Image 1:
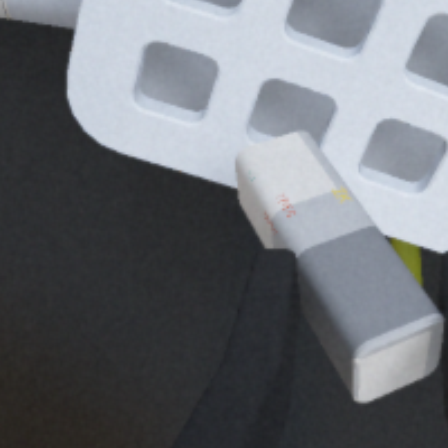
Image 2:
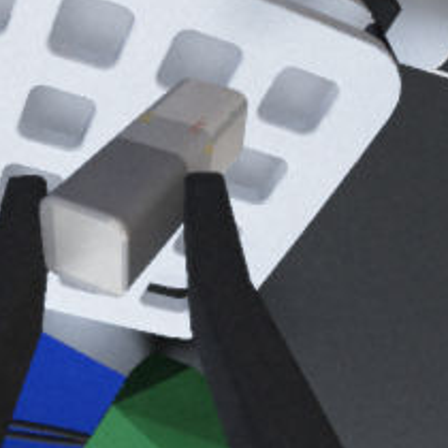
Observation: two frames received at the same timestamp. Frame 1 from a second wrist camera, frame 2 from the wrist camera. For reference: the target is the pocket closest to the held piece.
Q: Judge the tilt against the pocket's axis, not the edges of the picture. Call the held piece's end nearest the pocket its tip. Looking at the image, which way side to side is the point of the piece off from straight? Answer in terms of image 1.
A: Left

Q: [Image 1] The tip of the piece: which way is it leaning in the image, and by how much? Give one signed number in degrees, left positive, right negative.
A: 30°

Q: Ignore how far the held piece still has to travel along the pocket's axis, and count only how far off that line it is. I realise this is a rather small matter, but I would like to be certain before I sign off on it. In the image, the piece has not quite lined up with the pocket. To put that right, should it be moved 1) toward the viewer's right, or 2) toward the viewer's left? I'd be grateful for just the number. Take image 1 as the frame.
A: 1

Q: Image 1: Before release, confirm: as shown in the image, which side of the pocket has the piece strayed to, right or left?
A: Left

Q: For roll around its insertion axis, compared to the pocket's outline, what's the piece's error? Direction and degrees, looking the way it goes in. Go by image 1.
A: Counterclockwise 22°

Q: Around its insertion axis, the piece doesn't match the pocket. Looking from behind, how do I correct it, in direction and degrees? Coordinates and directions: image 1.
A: Clockwise by 22°

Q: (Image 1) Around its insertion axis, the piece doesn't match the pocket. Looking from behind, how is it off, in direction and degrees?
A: Counter-clockwise by 22°

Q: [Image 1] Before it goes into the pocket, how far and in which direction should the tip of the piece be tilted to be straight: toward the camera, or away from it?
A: 2° away from the camera

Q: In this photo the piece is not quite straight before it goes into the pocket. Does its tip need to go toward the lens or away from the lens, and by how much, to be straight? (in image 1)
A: Away from the lens, 2°
